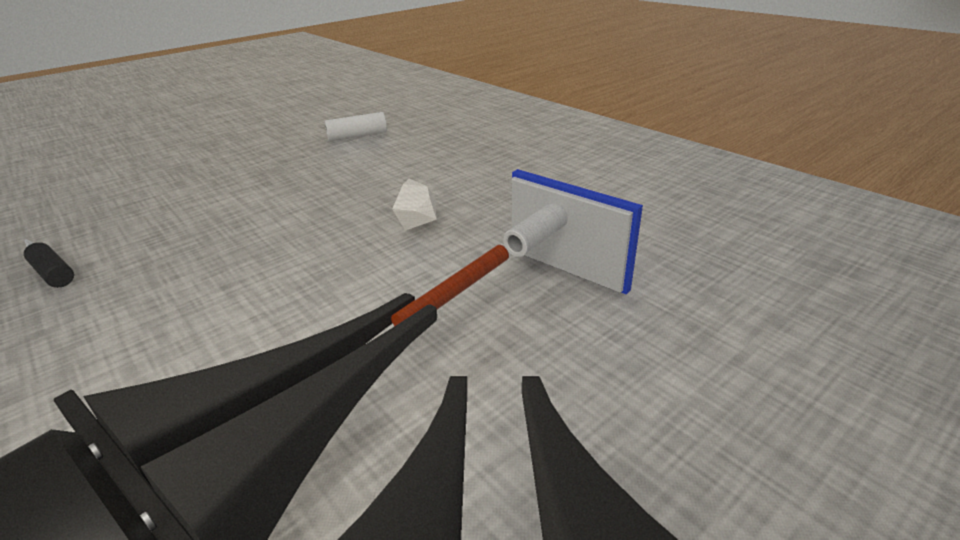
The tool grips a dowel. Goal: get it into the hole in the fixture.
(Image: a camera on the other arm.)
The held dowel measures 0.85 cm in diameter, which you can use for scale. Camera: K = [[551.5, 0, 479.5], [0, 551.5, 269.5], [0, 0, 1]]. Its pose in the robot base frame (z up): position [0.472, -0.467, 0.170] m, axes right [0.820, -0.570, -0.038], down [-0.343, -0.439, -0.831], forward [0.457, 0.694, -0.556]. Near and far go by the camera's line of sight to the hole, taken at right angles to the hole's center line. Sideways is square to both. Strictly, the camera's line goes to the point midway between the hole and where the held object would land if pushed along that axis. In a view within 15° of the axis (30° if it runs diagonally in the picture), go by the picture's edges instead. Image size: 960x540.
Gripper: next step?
It's lined up and straight, so slide it straight in.
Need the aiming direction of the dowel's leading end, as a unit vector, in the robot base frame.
[0.96, 0.26, 0.00]
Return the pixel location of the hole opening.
(514, 244)
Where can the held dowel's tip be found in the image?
(501, 252)
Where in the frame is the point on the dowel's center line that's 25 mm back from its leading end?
(466, 277)
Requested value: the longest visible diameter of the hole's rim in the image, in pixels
19
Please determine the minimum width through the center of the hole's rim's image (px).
13
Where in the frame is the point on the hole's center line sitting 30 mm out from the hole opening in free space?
(473, 272)
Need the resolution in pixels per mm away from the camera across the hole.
1.4
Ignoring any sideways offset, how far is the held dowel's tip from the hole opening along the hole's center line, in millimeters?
9.5 mm
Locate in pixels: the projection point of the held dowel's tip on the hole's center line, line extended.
(502, 252)
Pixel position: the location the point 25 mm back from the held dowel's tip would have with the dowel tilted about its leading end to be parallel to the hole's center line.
(466, 277)
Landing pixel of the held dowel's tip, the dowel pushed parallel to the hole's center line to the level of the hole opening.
(514, 244)
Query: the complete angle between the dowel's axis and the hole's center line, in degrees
0
